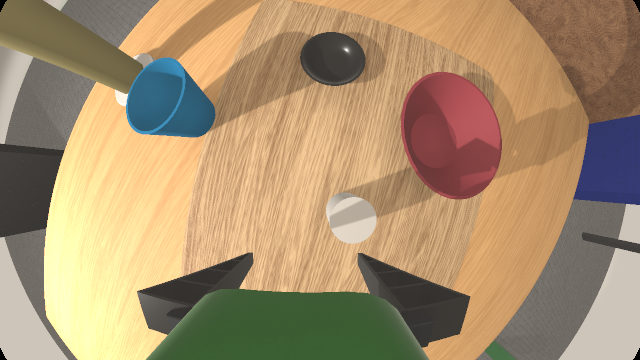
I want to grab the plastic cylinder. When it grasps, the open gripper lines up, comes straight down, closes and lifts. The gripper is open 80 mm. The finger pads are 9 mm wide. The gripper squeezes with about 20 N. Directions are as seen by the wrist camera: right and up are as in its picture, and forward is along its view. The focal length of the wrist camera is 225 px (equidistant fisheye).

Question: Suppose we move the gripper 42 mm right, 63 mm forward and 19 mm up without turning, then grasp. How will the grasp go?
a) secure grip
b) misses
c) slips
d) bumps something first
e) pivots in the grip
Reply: a

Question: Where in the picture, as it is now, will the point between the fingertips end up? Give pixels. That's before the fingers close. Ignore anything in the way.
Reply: [350, 220]
